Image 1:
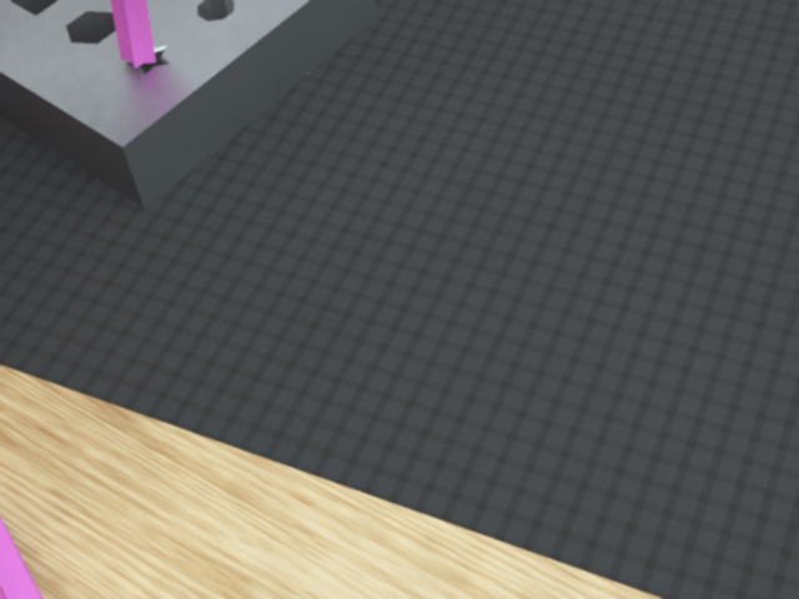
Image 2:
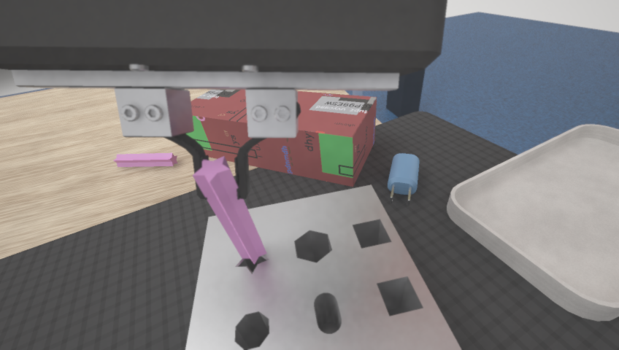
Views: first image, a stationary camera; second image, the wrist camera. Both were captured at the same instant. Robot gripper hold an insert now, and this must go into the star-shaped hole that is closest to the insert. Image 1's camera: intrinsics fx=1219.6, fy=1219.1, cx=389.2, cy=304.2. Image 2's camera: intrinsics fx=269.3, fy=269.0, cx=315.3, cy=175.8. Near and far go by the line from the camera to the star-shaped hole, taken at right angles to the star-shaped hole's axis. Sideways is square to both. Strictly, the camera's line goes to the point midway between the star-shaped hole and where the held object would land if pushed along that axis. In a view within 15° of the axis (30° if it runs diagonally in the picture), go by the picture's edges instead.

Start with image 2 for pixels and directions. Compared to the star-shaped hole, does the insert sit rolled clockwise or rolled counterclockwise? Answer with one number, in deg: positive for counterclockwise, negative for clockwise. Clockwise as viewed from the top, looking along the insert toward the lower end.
-2
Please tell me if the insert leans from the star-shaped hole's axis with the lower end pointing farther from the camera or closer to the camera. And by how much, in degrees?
7 deg farther
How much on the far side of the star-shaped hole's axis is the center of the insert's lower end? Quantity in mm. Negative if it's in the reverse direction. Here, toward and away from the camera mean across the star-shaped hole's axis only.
2.0
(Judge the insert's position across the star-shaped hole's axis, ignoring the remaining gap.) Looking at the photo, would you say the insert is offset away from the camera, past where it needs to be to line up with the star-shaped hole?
Yes
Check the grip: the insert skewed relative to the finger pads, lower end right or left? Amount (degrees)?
6 deg right
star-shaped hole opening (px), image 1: (148, 59)
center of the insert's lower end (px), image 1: (139, 57)
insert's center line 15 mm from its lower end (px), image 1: (134, 25)
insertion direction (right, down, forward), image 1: [0.08, 0.61, 0.78]
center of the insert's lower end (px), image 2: (254, 252)
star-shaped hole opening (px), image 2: (252, 258)
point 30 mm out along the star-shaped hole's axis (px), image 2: (237, 221)
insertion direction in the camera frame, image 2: [0.09, 0.78, 0.62]
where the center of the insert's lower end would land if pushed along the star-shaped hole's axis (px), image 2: (255, 254)
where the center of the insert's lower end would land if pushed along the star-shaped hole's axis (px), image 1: (141, 61)
